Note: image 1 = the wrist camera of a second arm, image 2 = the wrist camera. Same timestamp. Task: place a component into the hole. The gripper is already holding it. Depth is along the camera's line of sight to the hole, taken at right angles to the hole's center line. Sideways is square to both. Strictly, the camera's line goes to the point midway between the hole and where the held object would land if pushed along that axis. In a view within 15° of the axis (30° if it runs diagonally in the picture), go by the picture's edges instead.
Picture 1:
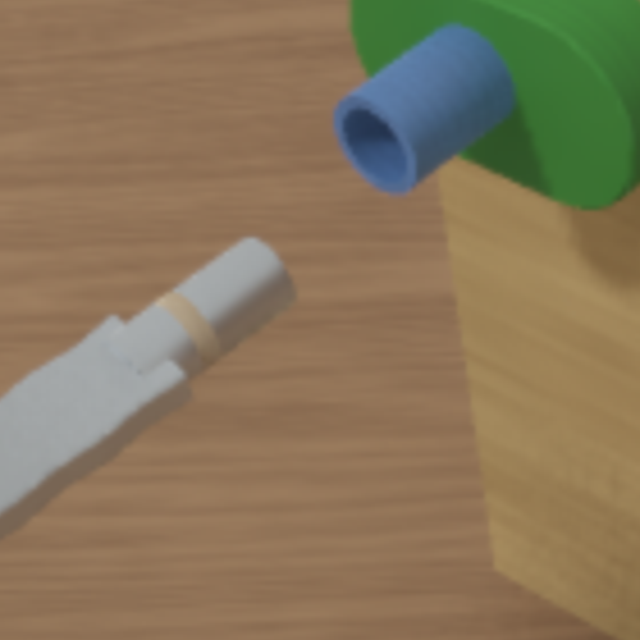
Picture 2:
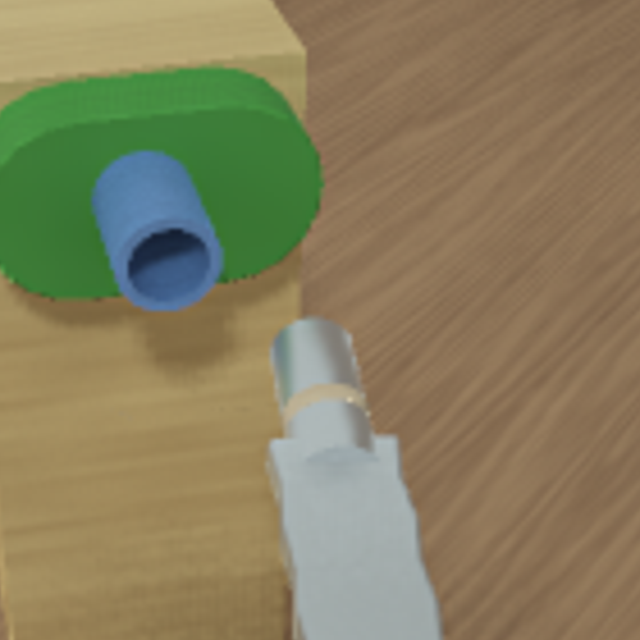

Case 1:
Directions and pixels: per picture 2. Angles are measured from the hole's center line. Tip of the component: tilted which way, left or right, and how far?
9° to the right
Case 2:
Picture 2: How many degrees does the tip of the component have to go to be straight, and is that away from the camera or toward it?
3°, away from the camera
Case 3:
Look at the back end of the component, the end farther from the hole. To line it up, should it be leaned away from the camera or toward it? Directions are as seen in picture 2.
Toward it
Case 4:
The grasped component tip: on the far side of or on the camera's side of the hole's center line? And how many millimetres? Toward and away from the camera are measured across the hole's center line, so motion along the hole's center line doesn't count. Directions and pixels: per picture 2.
Camera's side, 0.4 mm
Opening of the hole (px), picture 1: [374, 145]
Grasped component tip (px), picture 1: [271, 270]
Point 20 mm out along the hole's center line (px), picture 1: [237, 247]
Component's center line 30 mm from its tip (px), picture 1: [18, 454]
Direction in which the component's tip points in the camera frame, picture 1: [0.71, -0.53, 0.46]
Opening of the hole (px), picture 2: [169, 265]
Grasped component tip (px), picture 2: [310, 348]
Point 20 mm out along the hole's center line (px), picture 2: [209, 371]
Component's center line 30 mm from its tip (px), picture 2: [360, 585]
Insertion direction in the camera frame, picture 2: [-0.15, -0.57, 0.81]
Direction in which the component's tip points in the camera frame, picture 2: [-0.03, -0.66, 0.75]
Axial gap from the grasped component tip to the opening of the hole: 23.6 mm
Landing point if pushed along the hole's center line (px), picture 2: [251, 226]
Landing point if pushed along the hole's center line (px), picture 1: [435, 146]
